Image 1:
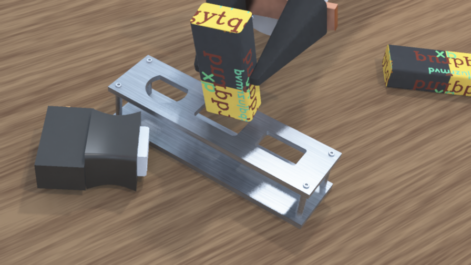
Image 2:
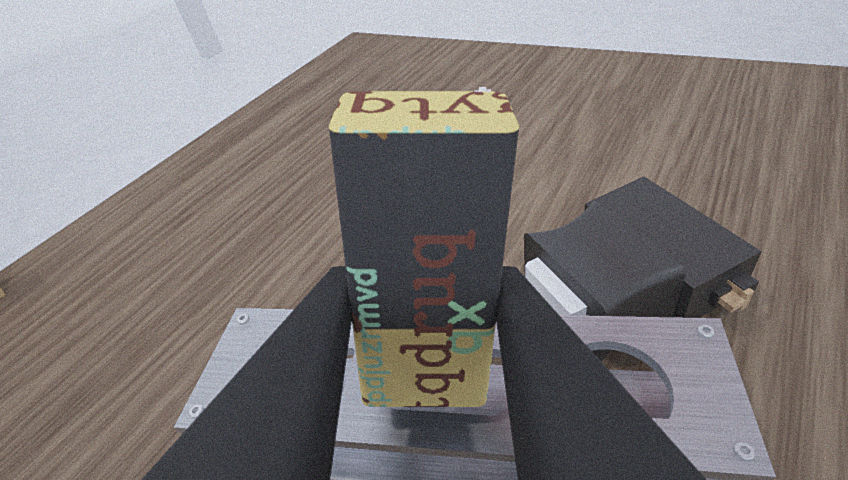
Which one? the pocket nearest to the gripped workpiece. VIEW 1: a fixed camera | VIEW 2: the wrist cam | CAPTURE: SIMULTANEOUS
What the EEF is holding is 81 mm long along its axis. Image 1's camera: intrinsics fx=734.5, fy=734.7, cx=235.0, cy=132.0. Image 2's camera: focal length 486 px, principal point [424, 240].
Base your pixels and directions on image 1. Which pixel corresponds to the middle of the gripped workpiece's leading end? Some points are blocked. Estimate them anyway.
[233, 106]

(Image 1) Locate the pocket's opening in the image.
[222, 117]

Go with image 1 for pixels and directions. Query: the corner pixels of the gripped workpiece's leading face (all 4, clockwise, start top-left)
[217, 90], [262, 101], [250, 122], [204, 111]

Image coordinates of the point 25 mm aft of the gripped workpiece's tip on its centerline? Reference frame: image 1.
[230, 81]

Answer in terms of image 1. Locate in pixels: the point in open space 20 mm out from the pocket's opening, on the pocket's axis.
[224, 96]

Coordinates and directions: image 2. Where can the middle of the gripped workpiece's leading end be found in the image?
[424, 376]

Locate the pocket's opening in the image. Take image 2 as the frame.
[447, 378]

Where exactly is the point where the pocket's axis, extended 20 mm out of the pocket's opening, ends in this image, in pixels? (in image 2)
[439, 341]

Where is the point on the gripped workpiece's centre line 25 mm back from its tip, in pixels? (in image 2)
[424, 314]

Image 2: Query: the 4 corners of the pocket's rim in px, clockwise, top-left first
[398, 345], [507, 349], [505, 416], [384, 408]

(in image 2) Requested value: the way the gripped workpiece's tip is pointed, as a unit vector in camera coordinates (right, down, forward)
[0.00, 0.82, 0.58]

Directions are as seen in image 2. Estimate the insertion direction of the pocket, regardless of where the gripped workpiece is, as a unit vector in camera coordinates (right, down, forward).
[0.16, 0.72, 0.68]

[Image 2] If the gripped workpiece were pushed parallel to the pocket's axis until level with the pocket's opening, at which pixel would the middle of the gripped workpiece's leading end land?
[428, 393]

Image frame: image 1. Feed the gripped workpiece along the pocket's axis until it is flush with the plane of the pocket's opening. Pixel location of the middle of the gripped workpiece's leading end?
[232, 116]

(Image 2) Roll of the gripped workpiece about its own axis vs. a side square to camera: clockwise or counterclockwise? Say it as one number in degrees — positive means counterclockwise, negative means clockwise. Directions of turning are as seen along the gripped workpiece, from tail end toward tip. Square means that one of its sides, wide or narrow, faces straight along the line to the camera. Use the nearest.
0.0

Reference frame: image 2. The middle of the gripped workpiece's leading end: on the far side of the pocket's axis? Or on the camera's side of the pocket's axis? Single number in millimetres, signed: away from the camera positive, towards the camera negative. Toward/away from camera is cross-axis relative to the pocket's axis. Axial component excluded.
-3.2

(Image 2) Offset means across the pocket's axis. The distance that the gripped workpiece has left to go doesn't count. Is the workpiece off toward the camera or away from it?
toward

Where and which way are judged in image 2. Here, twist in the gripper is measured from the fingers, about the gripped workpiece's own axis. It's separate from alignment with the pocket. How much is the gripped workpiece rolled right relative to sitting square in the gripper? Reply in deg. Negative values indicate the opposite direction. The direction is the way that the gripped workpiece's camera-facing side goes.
0.0

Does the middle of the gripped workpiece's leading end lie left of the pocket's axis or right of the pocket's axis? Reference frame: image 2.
Left

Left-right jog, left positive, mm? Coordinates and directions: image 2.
-6.8 mm

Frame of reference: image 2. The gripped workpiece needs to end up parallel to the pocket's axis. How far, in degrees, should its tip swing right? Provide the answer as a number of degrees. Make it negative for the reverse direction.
+10.3

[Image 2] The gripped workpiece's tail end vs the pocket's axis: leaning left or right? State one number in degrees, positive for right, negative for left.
+10.3

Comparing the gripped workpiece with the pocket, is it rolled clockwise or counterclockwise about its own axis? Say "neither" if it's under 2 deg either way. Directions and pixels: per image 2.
Counterclockwise

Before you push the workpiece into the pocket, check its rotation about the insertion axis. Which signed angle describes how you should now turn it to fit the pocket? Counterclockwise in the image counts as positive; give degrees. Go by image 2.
-9.1°

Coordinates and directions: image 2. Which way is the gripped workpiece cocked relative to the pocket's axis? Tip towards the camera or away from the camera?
Towards

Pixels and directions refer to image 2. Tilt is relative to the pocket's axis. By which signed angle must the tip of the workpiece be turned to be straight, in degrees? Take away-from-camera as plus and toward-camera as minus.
+5.8°

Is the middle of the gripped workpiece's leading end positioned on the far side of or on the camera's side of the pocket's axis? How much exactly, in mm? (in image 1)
2.3 mm to the far side

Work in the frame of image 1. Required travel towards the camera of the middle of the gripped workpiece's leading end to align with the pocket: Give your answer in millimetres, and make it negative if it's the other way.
+2.3
